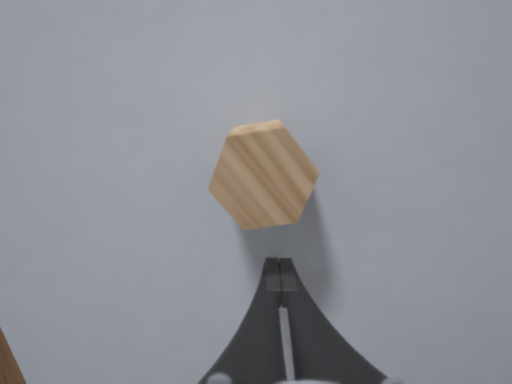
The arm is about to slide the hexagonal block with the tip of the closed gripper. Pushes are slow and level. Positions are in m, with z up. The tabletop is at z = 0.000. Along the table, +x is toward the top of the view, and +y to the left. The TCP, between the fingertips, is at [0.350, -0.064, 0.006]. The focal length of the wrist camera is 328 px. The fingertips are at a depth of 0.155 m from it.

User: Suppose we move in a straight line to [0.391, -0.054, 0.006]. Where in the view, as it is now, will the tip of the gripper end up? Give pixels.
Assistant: [256, 183]

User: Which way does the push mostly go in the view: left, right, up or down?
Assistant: up

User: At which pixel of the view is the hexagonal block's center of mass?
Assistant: [262, 169]

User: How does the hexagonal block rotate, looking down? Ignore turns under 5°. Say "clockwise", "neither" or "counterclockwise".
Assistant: clockwise

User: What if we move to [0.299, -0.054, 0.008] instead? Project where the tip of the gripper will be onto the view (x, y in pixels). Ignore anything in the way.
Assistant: [257, 358]
